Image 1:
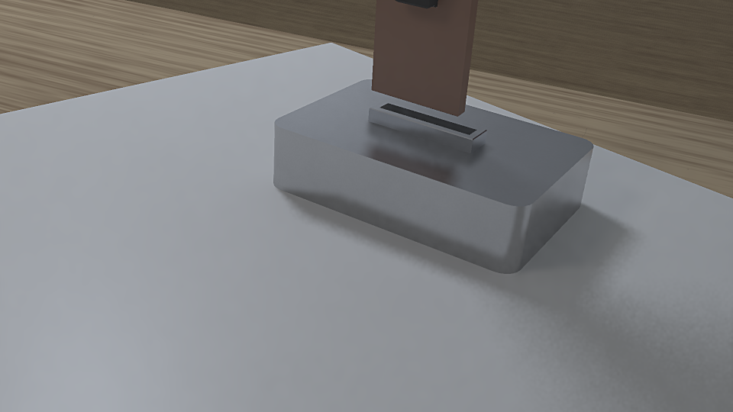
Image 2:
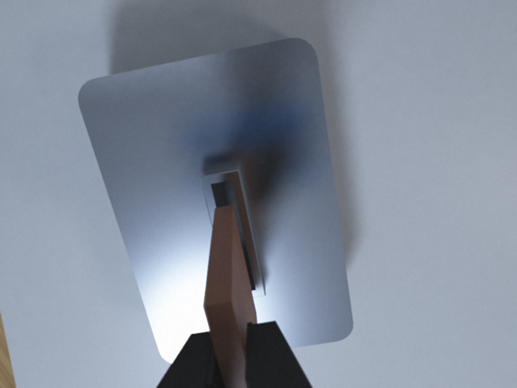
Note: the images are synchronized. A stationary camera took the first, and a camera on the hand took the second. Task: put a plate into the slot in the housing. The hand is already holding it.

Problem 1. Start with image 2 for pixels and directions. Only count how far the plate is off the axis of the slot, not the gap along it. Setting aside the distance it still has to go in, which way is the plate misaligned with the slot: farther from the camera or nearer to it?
Farther
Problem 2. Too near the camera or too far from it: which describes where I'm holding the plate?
Too far from it.
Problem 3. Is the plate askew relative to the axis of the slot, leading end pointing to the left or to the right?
Left
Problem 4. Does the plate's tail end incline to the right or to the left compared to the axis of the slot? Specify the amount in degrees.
Right, 3°
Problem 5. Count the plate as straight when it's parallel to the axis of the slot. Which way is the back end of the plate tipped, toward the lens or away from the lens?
Toward the lens
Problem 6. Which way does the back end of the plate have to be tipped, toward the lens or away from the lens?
Away from the lens
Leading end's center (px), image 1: (417, 101)
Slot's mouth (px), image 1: (427, 118)
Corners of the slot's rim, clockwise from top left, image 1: (379, 107), (388, 103), (477, 129), (469, 135)
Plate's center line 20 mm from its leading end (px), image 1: (420, 60)
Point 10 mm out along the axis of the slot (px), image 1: (429, 98)
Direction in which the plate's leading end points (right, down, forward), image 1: [-0.05, 0.85, 0.52]
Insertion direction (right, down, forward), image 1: [-0.07, 0.88, 0.47]
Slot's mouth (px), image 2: (234, 239)
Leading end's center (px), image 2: (236, 262)
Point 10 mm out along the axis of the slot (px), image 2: (232, 252)
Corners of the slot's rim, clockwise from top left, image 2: (210, 183), (231, 180), (255, 290), (236, 293)
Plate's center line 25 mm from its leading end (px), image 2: (237, 301)
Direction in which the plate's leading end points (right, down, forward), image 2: [-0.04, -0.30, 0.95]
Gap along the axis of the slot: 7 mm
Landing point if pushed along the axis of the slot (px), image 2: (237, 253)
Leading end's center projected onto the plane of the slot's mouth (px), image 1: (415, 114)
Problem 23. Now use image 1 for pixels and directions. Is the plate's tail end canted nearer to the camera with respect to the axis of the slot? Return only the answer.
Yes
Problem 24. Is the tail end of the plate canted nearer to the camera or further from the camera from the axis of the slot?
Nearer
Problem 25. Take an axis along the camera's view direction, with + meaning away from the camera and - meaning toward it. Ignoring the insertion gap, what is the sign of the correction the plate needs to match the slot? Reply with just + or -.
-
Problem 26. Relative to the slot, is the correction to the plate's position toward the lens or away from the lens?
Toward the lens
